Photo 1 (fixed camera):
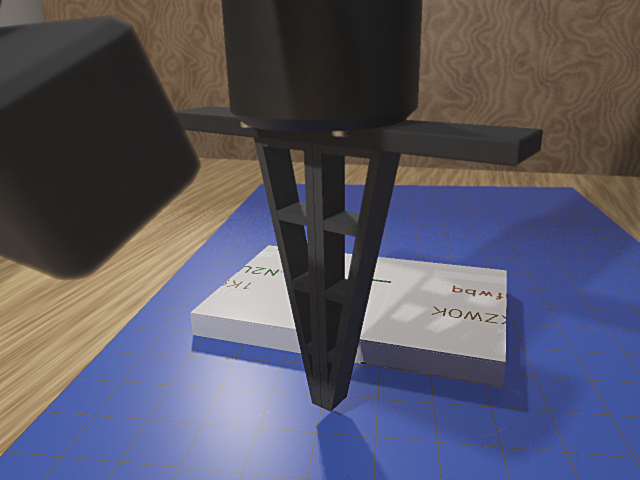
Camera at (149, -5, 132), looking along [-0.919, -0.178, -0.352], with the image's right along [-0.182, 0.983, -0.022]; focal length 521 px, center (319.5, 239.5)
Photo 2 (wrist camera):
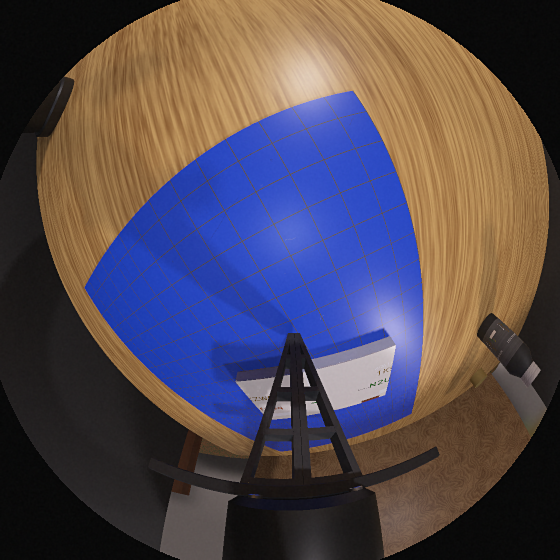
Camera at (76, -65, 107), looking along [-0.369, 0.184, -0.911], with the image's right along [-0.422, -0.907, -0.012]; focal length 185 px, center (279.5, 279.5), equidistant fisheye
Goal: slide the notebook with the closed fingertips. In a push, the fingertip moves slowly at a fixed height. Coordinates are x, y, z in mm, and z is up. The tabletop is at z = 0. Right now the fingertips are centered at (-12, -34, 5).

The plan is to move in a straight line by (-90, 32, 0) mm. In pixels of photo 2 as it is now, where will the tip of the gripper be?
(297, 399)

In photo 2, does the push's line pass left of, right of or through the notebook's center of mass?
Left of it

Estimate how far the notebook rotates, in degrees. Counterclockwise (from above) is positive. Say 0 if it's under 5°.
33
